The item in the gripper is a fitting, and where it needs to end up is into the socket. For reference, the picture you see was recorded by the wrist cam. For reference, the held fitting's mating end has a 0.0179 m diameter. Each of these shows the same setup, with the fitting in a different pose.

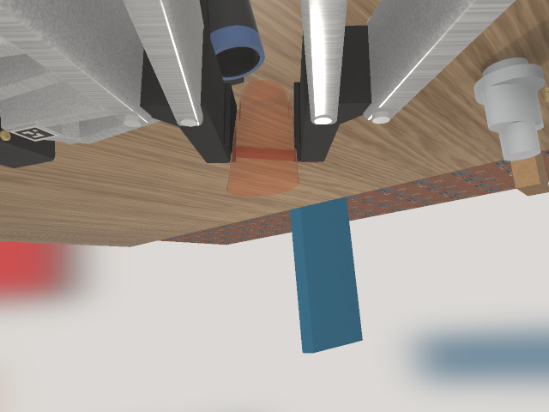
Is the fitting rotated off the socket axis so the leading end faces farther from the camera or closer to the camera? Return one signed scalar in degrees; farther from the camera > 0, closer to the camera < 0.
16
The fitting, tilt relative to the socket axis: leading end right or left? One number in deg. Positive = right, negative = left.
13
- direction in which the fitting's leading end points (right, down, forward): [0.00, -0.89, 0.46]
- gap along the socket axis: 16.1 mm

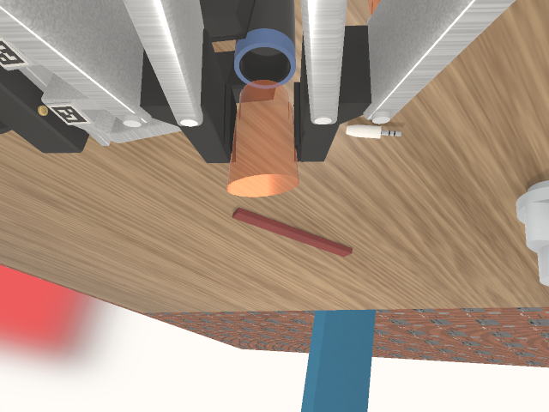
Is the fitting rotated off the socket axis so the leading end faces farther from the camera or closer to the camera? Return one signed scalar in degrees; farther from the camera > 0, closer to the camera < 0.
0
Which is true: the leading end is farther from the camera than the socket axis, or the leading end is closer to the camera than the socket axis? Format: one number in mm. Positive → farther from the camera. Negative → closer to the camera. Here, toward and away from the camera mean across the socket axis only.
0.0
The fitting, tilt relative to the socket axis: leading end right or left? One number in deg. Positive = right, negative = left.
0
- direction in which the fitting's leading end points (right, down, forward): [0.00, -0.89, 0.46]
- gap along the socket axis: 14.3 mm

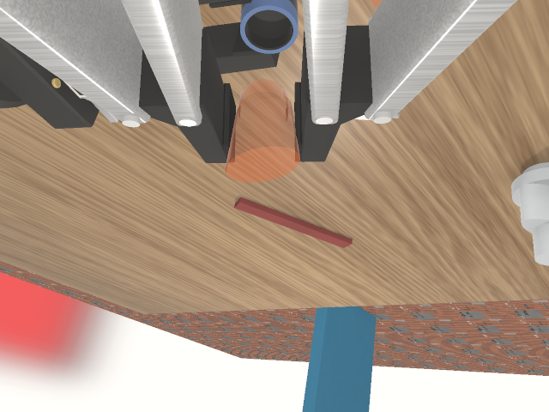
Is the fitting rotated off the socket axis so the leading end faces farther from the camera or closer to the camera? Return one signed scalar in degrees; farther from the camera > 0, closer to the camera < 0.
16
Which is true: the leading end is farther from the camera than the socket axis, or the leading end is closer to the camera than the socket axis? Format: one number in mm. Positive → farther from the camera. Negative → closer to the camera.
2.9
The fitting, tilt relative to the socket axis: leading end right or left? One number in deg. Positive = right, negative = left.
0
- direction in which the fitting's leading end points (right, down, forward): [-0.01, -0.72, 0.70]
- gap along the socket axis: 33.5 mm

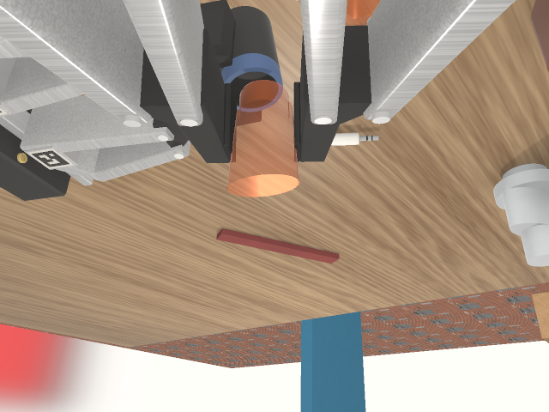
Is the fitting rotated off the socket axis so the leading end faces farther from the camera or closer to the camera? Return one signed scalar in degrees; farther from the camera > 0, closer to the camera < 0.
-1
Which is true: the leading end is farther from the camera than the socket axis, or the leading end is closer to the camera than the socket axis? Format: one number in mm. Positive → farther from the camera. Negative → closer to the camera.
-4.2
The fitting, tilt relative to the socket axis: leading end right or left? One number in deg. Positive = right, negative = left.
8
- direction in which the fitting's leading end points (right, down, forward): [0.00, -0.89, 0.46]
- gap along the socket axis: 7.6 mm

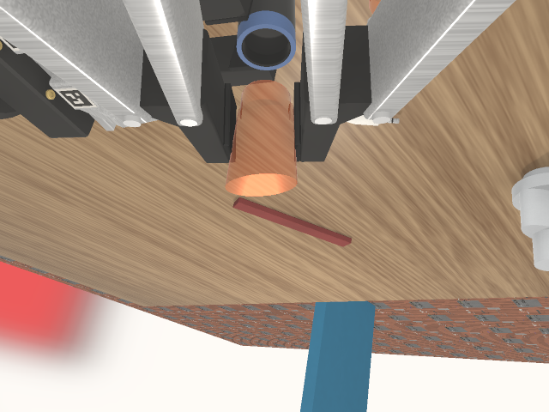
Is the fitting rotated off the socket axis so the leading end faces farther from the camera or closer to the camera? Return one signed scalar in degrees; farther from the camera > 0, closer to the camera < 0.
1
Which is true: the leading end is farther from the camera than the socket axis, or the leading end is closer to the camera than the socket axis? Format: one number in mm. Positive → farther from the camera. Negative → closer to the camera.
-1.8
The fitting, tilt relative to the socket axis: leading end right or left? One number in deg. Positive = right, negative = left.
2
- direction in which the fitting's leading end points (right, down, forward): [0.04, -0.88, 0.47]
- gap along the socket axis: 25.7 mm

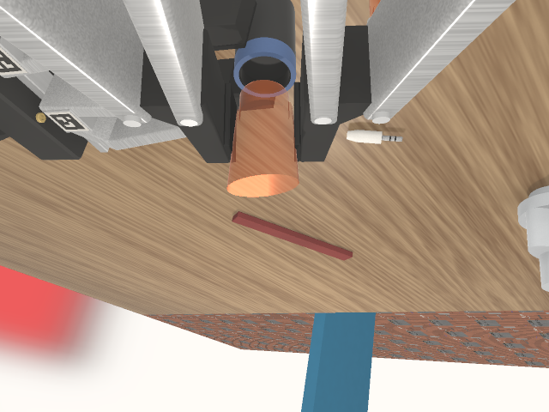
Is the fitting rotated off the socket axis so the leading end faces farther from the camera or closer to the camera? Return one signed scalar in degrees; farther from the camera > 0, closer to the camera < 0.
0
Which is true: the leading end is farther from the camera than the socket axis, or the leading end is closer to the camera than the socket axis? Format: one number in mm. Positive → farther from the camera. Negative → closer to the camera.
0.0
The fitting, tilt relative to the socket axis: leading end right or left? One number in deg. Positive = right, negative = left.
0
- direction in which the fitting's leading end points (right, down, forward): [0.00, -0.89, 0.46]
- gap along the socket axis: 9.8 mm

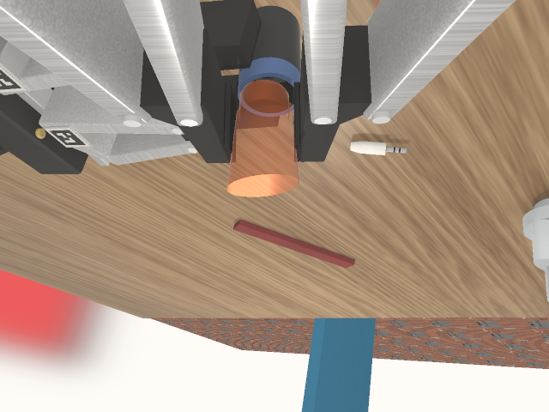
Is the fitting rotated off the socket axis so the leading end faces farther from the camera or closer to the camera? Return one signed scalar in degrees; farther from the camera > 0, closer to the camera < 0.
0
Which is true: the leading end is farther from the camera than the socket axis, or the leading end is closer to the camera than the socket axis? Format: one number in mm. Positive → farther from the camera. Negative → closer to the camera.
-0.4
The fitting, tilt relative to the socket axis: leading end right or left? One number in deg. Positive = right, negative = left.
0
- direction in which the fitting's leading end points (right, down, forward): [0.00, -0.89, 0.46]
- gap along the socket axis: 0.6 mm
